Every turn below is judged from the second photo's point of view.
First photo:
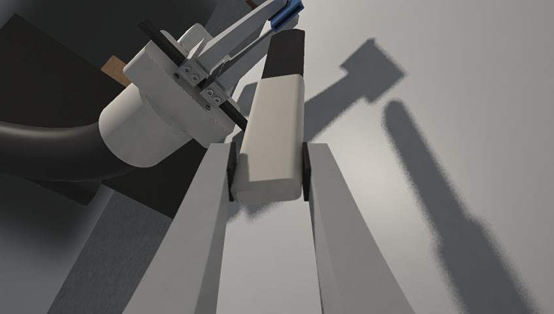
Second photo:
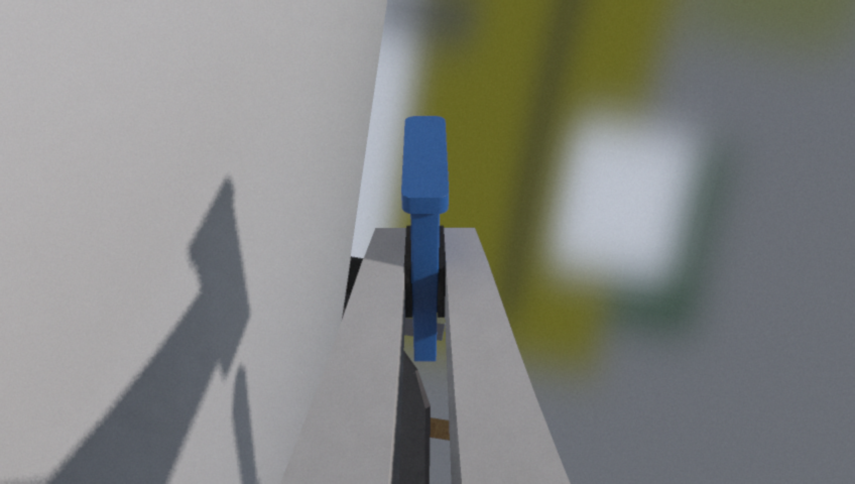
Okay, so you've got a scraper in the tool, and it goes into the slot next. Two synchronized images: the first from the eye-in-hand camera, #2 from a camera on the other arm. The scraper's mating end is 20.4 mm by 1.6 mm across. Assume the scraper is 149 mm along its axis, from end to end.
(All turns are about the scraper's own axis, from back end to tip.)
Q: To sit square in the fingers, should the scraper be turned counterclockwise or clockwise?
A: Counterclockwise
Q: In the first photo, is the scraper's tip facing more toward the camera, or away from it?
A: Away
